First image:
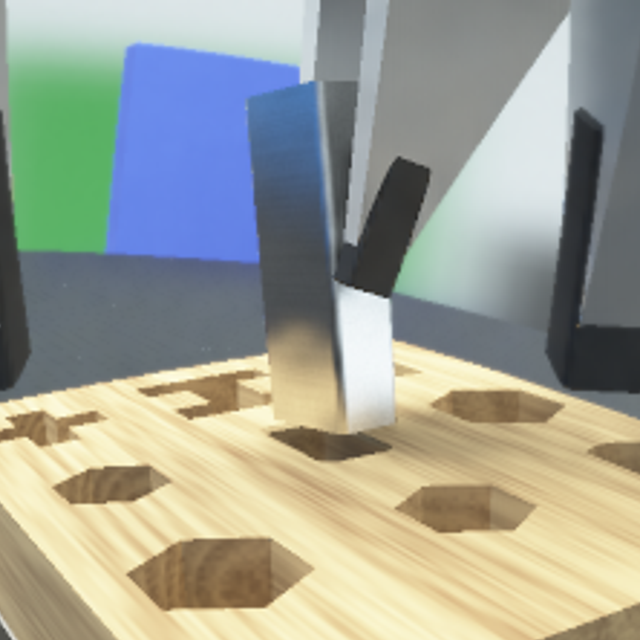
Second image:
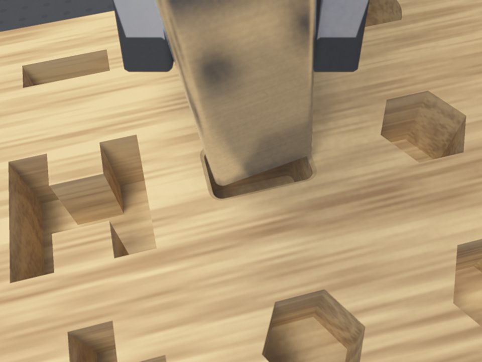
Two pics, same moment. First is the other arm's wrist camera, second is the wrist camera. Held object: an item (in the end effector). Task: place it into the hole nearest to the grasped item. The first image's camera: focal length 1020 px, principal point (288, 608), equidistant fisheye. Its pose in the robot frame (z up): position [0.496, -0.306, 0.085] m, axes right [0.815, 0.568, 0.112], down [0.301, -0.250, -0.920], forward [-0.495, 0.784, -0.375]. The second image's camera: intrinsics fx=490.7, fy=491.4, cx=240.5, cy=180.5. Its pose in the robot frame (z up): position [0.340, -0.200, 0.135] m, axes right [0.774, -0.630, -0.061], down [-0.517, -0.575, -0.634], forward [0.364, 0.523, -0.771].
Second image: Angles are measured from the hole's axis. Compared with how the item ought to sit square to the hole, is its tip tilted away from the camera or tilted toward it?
Away from the camera

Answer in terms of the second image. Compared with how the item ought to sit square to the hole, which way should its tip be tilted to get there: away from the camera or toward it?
Toward it

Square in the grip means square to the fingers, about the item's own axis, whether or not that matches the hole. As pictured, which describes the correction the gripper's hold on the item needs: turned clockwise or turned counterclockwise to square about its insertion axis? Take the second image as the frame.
It needs to be turned clockwise.

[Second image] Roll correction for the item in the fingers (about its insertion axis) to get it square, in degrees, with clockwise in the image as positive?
19°

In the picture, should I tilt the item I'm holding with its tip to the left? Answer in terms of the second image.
Yes

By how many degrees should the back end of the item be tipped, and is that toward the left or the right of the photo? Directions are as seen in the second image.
5°, toward the right.

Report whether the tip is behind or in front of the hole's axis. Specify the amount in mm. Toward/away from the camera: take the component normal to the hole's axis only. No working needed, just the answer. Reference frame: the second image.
behind, 2.1 mm

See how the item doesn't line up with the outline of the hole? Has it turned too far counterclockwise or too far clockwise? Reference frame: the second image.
counterclockwise

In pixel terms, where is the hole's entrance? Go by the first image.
(324, 438)

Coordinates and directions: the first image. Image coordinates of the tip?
(333, 420)

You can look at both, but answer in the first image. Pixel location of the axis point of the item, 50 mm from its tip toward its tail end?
(313, 168)

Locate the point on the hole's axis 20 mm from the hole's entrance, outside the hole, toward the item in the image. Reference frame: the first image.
(321, 340)

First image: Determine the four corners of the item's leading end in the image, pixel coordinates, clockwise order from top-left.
(269, 418), (325, 406), (401, 422), (343, 435)

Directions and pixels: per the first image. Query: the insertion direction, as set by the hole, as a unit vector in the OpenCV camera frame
[0.03, 0.89, 0.45]

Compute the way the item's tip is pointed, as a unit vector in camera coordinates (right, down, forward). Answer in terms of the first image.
[0.08, 0.92, 0.38]

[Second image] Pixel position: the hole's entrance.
(257, 162)

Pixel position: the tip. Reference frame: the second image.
(256, 147)

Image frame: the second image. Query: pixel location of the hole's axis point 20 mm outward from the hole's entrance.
(258, 113)

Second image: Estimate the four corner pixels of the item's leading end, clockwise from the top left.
(200, 142), (292, 109), (314, 153), (217, 188)

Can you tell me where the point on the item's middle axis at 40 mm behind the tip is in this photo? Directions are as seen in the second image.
(237, 27)

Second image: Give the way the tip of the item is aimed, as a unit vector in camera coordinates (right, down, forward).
[0.11, 0.47, 0.87]

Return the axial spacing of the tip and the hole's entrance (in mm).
3.5 mm

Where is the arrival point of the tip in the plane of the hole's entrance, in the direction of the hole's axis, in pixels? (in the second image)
(256, 155)

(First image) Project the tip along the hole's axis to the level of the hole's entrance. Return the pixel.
(334, 436)

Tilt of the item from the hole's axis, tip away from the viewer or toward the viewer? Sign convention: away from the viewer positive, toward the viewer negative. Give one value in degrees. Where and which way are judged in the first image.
-4
